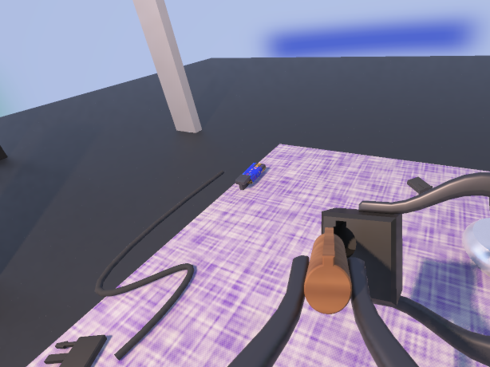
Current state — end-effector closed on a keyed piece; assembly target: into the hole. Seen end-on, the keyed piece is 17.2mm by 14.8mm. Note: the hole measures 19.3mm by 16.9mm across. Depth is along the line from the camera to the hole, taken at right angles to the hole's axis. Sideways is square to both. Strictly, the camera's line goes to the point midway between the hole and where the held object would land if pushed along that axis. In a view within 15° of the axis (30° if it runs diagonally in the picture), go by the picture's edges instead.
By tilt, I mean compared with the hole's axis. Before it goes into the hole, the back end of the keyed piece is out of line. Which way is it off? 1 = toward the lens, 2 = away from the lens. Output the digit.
1
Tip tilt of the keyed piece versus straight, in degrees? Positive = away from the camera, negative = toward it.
+17°
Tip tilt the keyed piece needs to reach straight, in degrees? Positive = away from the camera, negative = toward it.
-17°
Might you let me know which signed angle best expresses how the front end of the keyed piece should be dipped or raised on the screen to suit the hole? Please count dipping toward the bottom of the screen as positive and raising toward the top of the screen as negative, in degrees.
+13°
